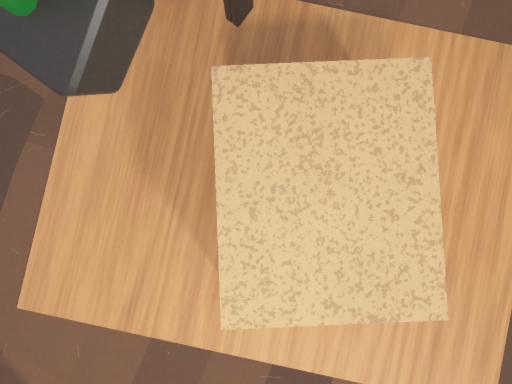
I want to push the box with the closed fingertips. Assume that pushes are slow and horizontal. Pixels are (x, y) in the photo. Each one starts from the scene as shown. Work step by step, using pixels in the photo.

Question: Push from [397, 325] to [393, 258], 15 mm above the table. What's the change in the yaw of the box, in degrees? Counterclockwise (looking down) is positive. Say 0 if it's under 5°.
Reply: Center of mass: [314, 193]
Looking along the push, its line passes 54 mm right of the center of mass.
Pushing on the right turns it counterclockwise.
Answer: 12

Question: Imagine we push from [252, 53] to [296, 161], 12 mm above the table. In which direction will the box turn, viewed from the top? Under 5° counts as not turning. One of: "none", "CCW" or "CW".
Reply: Center of mass: [314, 193]
Looking along the push, its line passes 1 mm left of the center of mass.
That leaves almost no lever to turn it.
Answer: none

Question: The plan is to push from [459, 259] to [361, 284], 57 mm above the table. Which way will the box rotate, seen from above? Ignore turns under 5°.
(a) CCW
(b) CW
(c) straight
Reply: Center of mass: [314, 193]
Looking along the push, its line passes 54 mm left of the center of mass.
Pushing on the left turns it clockwise.
Answer: b

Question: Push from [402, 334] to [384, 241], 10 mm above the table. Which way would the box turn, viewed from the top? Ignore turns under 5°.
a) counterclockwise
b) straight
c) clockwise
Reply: Center of mass: [314, 193]
Looking along the push, its line passes 46 mm right of the center of mass.
Pushing on the right turns it counterclockwise.
Answer: a

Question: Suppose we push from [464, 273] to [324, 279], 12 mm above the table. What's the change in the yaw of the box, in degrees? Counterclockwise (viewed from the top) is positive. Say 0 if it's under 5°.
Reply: Center of mass: [314, 193]
Looking along the push, its line passes 58 mm left of the center of mass.
Pushing on the left turns it clockwise.
Answer: -26
